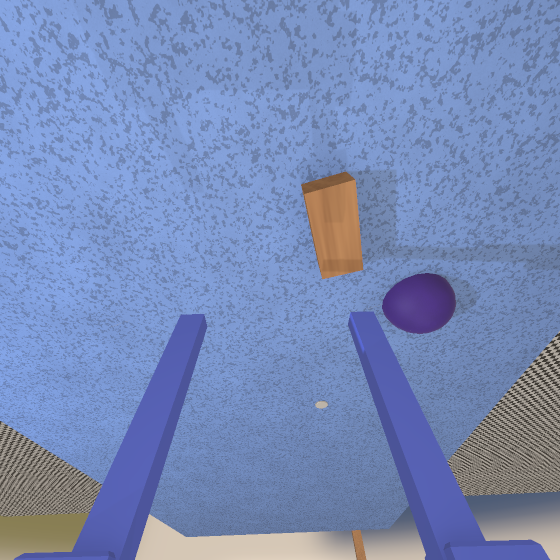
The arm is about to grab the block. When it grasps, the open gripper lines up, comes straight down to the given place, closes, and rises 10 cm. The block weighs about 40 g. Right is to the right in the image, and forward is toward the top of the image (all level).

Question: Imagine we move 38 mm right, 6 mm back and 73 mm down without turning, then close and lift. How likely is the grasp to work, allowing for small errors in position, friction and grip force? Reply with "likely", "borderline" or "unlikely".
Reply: likely

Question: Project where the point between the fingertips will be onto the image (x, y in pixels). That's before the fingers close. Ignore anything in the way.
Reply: (321, 262)

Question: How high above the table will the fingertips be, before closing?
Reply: 18 mm

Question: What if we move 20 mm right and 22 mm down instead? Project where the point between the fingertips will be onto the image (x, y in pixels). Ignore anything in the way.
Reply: (307, 294)

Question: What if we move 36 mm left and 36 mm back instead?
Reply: (224, 357)
